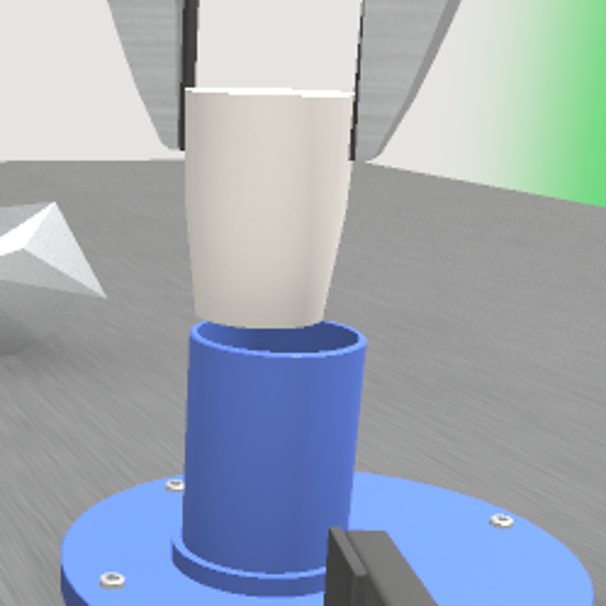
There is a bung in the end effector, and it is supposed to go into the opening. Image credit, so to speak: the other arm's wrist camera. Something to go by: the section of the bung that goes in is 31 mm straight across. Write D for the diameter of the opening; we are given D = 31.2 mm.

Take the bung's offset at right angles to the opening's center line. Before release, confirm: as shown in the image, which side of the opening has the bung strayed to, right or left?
Left
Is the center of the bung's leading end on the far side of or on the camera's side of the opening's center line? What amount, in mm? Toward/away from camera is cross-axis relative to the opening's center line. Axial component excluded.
11.1 mm to the far side
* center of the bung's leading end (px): [258, 314]
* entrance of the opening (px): [277, 333]
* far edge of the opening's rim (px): [278, 316]
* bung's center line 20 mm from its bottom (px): [264, 212]
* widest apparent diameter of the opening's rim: 163 px
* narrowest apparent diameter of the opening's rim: 36 px
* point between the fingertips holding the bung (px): [268, 154]
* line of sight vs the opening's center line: 77°
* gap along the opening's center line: 1.1 mm
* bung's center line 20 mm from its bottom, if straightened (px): [264, 212]
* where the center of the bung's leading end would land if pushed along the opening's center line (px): [258, 320]
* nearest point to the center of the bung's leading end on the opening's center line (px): [278, 328]
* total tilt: 0°
